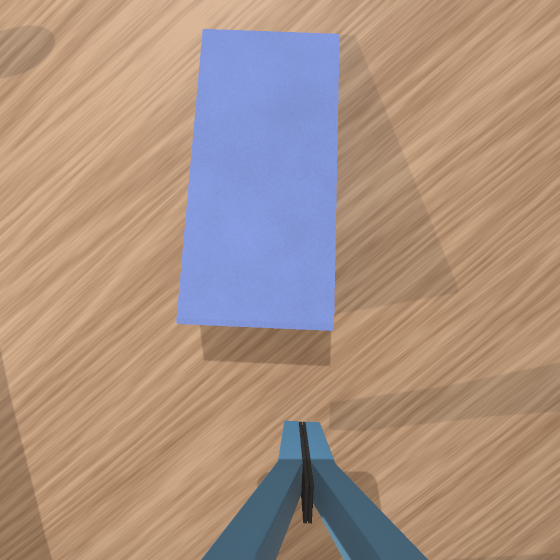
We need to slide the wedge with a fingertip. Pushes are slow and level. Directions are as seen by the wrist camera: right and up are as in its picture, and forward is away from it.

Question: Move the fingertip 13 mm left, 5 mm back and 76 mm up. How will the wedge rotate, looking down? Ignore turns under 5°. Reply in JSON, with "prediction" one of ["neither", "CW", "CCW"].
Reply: {"prediction": "neither"}

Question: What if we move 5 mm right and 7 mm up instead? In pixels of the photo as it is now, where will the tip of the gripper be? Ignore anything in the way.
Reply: (314, 416)
